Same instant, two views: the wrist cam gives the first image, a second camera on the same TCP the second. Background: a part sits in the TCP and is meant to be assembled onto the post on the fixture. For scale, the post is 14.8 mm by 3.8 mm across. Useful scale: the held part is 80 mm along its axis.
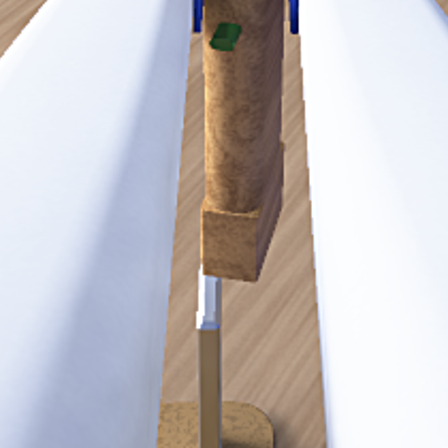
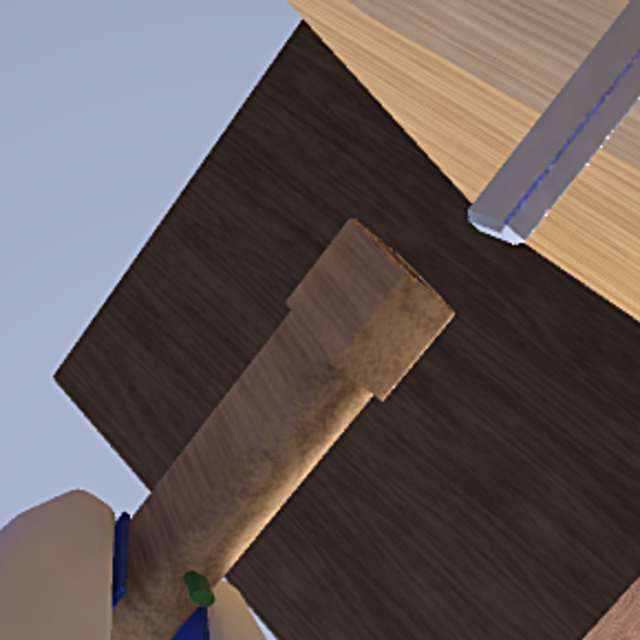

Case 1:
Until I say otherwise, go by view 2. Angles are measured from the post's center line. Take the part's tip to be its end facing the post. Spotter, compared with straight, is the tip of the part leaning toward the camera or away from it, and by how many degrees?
Toward the camera, 5°
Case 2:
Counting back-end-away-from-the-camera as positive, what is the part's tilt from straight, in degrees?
5 degrees
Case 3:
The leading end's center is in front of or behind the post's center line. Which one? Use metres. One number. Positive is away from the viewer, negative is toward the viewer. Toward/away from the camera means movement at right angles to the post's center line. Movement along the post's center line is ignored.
0.0013
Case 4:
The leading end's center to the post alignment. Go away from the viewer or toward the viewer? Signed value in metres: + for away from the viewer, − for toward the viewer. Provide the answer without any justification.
-0.0013
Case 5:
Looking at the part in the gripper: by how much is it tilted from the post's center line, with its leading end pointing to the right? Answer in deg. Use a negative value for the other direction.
1
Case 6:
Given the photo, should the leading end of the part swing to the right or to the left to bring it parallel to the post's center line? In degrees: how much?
1° left
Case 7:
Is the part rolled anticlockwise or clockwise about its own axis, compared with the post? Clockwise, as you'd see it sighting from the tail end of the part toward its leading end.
clockwise
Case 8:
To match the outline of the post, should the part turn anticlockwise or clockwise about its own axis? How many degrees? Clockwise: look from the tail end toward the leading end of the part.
13° anticlockwise
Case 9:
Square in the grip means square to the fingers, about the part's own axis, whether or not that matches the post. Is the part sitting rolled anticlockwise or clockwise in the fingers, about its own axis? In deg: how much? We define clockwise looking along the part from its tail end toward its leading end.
13° clockwise
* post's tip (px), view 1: [210, 290]
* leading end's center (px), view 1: [243, 239]
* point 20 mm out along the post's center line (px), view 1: [209, 206]
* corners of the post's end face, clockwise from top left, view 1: [204, 261], [217, 261], [215, 321], [201, 321]
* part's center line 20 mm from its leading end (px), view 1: [244, 142]
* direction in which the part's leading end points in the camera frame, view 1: [-0.06, 0.87, 0.49]
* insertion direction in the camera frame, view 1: [-0.07, 0.82, 0.56]
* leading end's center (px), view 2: [402, 262]
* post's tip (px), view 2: [490, 232]
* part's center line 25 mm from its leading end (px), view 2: [278, 418]
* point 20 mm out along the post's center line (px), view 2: [386, 364]
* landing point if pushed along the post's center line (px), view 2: [450, 200]
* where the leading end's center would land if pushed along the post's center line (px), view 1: [242, 276]
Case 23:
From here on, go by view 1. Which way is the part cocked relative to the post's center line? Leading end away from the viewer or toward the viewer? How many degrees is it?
5° toward
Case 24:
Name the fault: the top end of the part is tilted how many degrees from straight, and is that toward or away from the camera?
5 degrees away from the camera
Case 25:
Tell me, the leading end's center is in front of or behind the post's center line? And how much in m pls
0.0030 m behind
